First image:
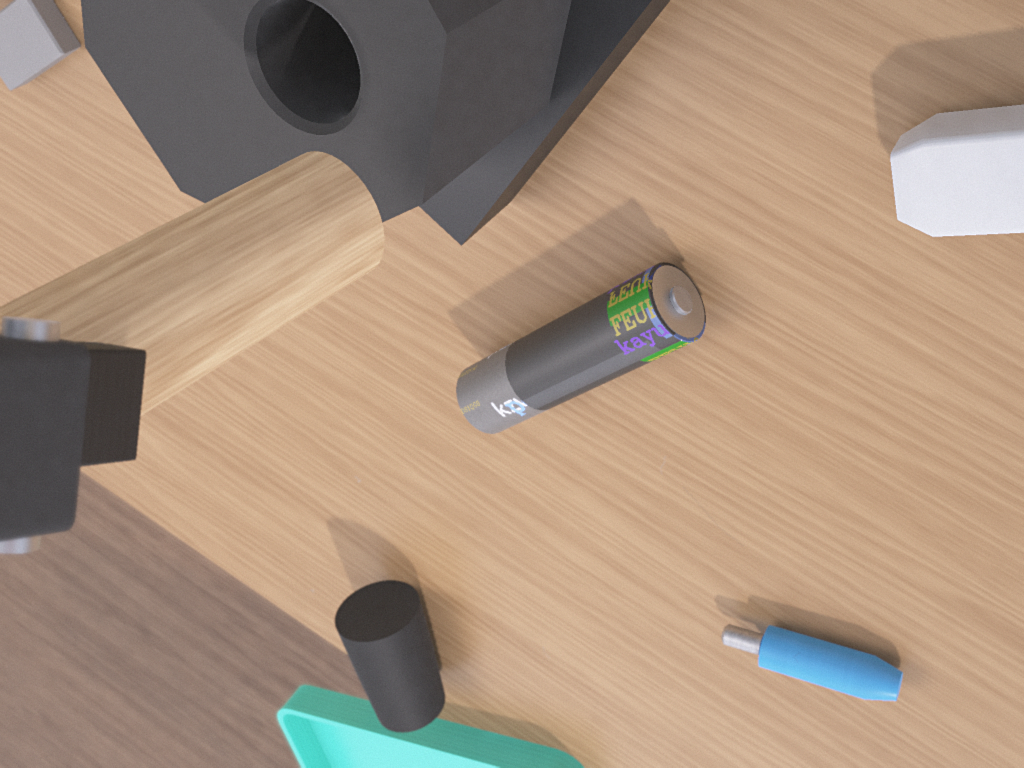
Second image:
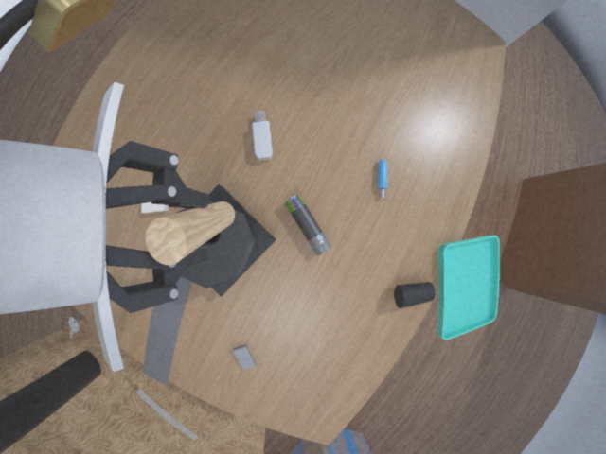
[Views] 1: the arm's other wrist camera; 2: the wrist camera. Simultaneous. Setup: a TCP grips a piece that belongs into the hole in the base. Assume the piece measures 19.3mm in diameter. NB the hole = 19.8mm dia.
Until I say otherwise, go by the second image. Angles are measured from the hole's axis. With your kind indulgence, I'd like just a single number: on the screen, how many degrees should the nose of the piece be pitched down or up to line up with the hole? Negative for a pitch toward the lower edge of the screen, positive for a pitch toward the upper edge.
-9°
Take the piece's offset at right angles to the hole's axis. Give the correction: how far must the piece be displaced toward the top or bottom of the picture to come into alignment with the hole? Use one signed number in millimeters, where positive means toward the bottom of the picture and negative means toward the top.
+14 mm
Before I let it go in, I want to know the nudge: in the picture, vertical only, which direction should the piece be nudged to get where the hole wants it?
Down
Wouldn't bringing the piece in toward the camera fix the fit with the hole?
No
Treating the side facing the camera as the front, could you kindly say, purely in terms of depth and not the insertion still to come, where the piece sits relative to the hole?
In front of it
